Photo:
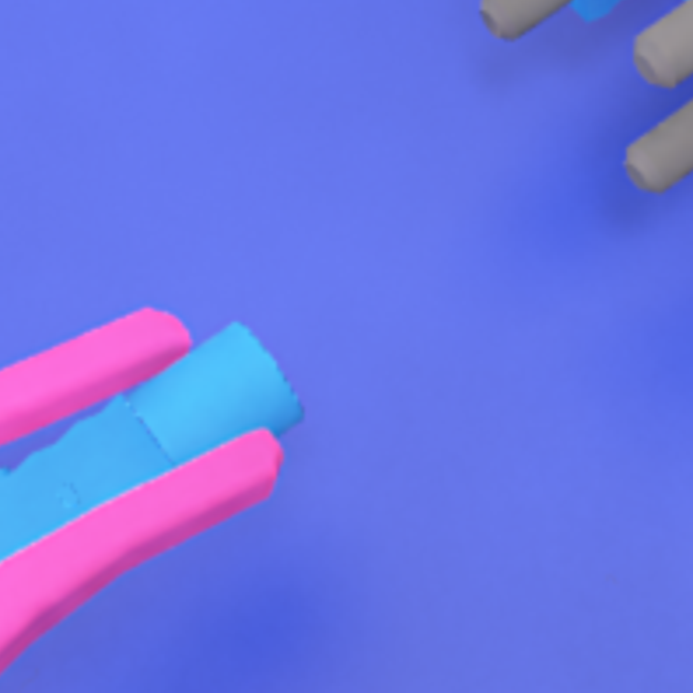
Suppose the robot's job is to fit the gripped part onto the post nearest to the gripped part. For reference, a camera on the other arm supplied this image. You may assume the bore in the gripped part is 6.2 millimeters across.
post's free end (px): (636, 176)
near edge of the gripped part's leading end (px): (277, 364)
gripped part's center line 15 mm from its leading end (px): (139, 461)
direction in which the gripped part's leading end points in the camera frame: [0.79, -0.55, 0.26]
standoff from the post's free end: 42 mm
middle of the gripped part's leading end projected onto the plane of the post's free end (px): (608, 126)
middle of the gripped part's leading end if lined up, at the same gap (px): (303, 420)
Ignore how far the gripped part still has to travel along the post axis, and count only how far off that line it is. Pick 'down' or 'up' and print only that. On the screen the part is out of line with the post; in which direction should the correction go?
down
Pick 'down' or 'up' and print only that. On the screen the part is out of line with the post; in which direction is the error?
up
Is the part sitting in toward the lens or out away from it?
in
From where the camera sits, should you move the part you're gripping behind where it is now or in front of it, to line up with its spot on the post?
Behind
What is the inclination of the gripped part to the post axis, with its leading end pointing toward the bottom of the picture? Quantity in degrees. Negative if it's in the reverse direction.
1
